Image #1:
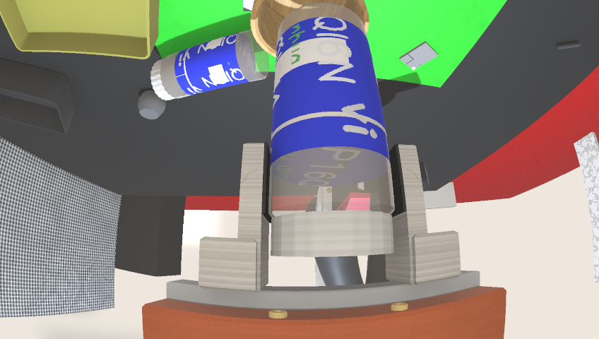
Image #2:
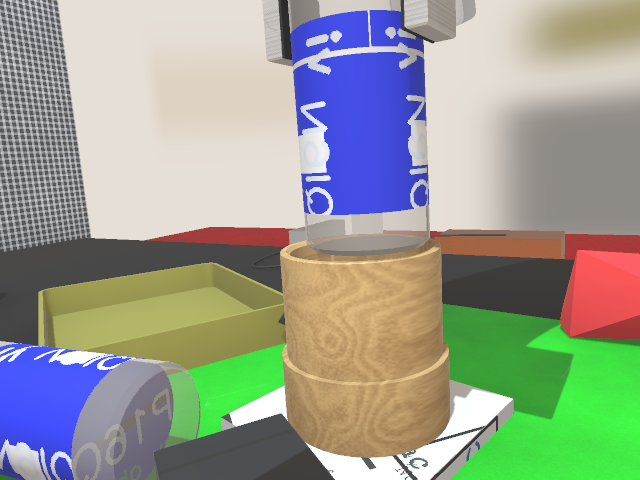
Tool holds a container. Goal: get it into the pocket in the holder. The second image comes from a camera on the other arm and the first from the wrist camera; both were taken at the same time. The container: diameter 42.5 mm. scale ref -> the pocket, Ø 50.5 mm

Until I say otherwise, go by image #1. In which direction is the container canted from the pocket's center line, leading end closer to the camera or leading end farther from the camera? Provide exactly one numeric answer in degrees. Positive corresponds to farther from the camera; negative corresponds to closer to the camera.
-0.4
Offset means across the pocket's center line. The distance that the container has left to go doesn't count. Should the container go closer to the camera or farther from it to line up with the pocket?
Closer
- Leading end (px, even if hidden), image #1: (321, 34)
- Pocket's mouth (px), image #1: (310, 26)
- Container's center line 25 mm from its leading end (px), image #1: (324, 71)
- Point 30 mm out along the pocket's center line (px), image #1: (312, 71)
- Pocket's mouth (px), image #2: (359, 245)
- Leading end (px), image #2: (367, 244)
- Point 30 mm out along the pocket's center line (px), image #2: (354, 162)
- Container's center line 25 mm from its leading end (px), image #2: (363, 172)
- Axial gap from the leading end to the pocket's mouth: 1.5 mm
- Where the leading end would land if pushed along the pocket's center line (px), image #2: (368, 248)
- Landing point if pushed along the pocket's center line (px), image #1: (321, 32)
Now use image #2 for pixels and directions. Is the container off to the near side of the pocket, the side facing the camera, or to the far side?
near
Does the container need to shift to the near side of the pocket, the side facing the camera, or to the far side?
far
